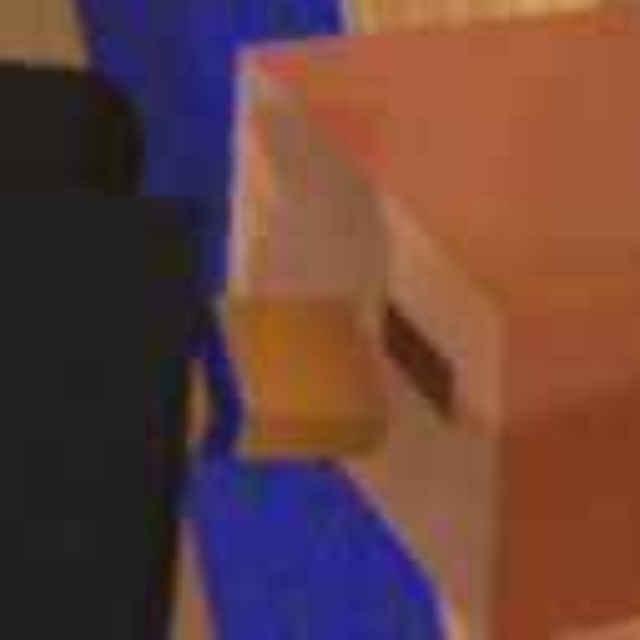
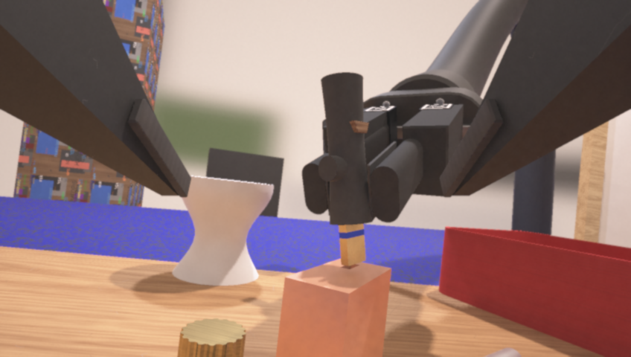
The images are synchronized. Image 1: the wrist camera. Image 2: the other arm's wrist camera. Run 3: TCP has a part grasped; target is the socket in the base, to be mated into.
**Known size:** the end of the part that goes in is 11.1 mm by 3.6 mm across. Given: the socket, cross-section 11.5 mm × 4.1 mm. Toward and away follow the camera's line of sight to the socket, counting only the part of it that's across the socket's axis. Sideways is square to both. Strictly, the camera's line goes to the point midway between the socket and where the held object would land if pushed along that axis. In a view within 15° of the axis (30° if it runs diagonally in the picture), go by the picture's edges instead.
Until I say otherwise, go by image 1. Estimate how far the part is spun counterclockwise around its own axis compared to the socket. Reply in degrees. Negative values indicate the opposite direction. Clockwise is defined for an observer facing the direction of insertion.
-17
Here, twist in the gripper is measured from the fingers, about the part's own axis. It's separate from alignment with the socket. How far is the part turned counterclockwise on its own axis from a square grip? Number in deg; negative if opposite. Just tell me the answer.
-17
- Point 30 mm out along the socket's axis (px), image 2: (358, 192)
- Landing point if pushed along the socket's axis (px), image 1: (396, 372)
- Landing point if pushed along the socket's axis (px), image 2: (353, 268)
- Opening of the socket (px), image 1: (417, 358)
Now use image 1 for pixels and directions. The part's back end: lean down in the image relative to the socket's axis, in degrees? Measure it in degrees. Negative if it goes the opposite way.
-10
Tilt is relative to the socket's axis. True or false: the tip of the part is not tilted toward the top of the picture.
True
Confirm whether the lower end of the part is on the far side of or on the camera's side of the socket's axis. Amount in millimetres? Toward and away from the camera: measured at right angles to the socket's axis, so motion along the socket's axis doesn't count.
4.1 mm to the far side
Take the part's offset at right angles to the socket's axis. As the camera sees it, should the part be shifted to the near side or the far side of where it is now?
the near side
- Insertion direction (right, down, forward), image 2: [-0.11, 0.99, -0.03]
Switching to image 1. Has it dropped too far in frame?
Yes
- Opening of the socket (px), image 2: (350, 266)
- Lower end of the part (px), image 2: (353, 262)
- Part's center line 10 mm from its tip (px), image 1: (225, 373)
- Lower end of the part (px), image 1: (365, 377)
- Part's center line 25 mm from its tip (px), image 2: (349, 199)
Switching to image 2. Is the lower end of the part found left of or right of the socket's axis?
Right
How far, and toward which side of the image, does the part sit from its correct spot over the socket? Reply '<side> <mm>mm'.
right 1.3mm
